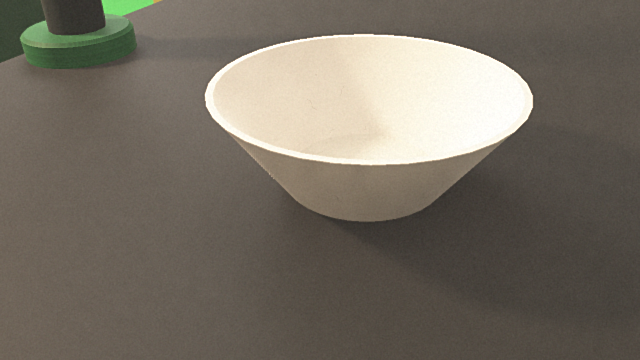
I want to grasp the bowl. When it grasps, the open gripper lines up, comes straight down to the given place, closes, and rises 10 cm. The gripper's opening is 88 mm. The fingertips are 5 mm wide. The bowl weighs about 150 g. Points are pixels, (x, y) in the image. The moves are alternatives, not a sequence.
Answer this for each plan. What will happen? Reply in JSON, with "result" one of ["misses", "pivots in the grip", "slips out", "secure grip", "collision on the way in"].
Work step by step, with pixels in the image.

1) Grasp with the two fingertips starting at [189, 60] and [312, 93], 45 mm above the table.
Way in: clear.
The fingers overlap it by 6 mm from their tips.
Width at the pads: 8 mm
Once gripped, the pads press on it about 25° from head-on.
Weight: about 150 g
Center of mass: [364, 137], 74 mm horizontally from the middle of where it's gripped
That's more twist than the pads can resist.
Answer: {"result": "pivots in the grip"}

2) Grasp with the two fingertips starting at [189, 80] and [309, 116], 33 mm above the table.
Way in: clear.
The fingers overlap it by 18 mm from their tips.
Width at the pads: 17 mm
Once gripped, the pads press on it about 25° from head-on.
Weight: about 150 g
Center of mass: [364, 137], 69 mm horizontally from the middle of where it's gripped
That's more twist than the pads can resist.
Answer: {"result": "pivots in the grip"}
